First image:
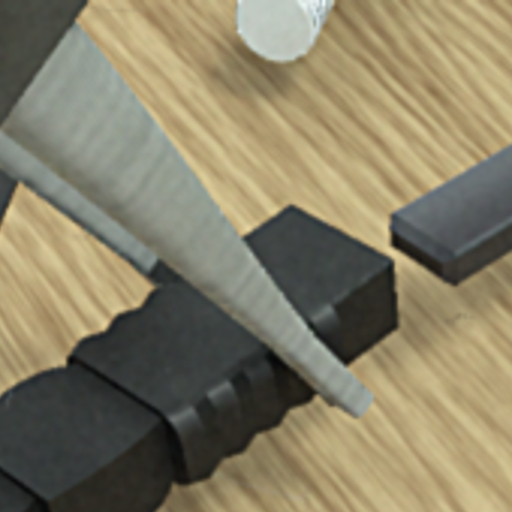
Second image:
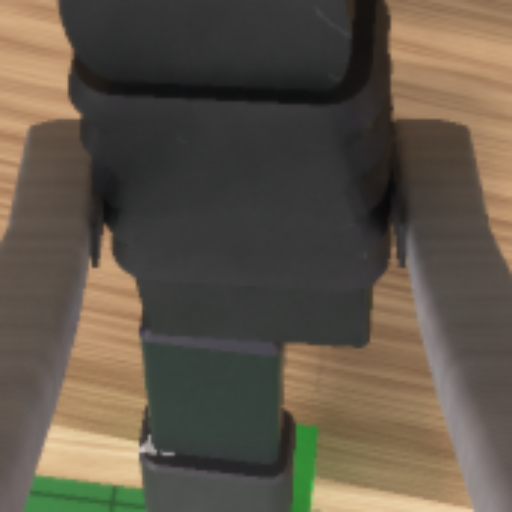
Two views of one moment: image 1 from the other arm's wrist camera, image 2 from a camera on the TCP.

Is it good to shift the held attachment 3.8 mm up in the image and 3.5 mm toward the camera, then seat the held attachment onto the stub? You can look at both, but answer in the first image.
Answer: No. That move goes the wrong way. Tilt the held attachment's rear end 4° up in the image and 2° away from the camera, pivoting on its leading end. Move the held attachment 3.8 mm down in the image and 3.5 mm toward the camera. Then push it straight on.
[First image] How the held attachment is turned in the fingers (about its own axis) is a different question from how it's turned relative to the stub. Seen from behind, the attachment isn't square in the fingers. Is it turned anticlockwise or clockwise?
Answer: clockwise
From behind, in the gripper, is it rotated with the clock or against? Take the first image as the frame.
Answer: with
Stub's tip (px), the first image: [415, 254]
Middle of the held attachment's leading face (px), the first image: [345, 265]
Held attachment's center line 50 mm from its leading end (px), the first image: [89, 448]
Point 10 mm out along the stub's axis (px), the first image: [365, 284]
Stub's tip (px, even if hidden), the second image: [213, 313]
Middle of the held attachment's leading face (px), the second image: [263, 280]
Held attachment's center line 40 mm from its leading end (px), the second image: [229, 49]
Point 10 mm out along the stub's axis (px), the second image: [211, 270]
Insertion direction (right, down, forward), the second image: [0.00, 0.60, 0.80]
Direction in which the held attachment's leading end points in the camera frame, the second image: [0.08, 0.62, 0.78]
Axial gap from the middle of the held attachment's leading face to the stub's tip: 9.4 mm
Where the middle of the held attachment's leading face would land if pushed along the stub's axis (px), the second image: [263, 321]
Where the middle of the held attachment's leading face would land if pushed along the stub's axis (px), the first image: [392, 237]
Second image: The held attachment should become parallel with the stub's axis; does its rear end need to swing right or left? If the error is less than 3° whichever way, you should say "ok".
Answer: Right
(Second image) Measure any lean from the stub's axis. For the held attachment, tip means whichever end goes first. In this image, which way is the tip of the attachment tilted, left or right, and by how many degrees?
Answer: Right, 4 degrees
